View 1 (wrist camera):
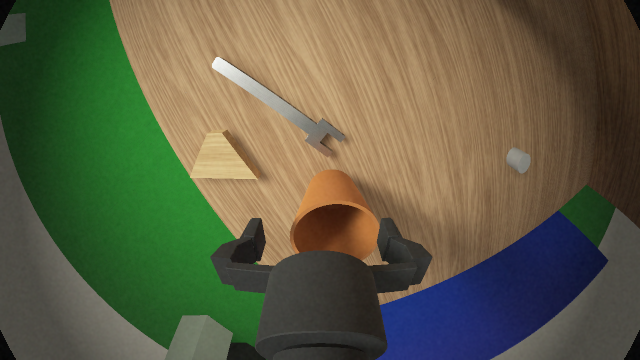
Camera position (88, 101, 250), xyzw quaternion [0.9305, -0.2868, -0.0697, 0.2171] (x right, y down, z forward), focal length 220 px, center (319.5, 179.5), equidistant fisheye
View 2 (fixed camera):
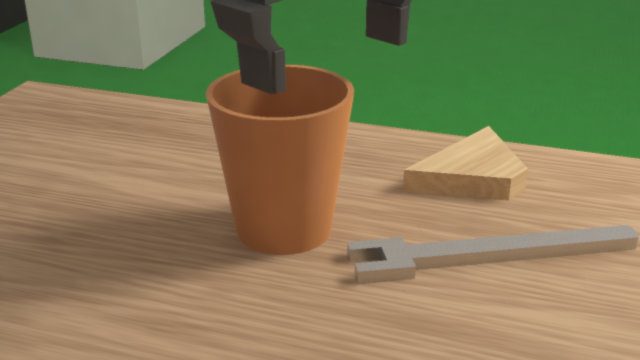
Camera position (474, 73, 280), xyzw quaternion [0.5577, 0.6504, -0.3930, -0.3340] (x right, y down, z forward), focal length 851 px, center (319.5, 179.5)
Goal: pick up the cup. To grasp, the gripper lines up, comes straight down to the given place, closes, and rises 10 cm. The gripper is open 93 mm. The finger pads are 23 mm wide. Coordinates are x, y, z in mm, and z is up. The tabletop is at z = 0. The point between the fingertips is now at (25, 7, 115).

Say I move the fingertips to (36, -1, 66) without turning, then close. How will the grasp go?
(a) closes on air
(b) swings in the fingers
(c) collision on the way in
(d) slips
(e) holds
e

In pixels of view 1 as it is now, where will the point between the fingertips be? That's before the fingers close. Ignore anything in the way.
(335, 199)

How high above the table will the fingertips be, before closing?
66 mm
